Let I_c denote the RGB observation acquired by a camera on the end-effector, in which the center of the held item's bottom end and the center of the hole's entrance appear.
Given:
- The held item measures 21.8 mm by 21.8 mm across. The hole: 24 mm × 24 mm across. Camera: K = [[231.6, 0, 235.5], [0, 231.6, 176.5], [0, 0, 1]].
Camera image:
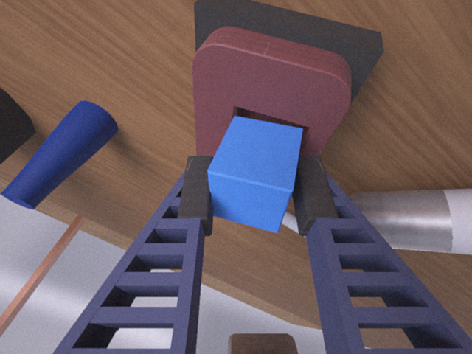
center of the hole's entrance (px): (264,144)
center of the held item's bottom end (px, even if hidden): (264,147)
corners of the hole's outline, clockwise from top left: (236,109), (309,130), (287,173), (230,156)
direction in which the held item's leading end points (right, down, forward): [0.28, -0.73, 0.63]
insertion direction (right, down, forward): [0.29, -0.78, 0.56]
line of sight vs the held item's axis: 42 degrees
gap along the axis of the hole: 2.5 mm
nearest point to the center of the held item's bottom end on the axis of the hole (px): (263,149)
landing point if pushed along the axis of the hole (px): (265,142)
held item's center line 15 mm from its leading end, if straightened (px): (253,180)

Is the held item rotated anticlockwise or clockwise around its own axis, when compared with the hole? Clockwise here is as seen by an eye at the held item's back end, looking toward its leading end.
anticlockwise

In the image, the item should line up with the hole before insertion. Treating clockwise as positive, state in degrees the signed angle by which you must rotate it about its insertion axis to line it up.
+7°

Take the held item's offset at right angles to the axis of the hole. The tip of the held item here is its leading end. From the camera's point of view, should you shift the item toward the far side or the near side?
The far side

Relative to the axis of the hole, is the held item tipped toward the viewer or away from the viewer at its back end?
toward

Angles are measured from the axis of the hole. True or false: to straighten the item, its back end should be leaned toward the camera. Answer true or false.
false

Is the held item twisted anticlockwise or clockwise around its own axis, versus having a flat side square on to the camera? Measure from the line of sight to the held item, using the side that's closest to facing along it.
anticlockwise
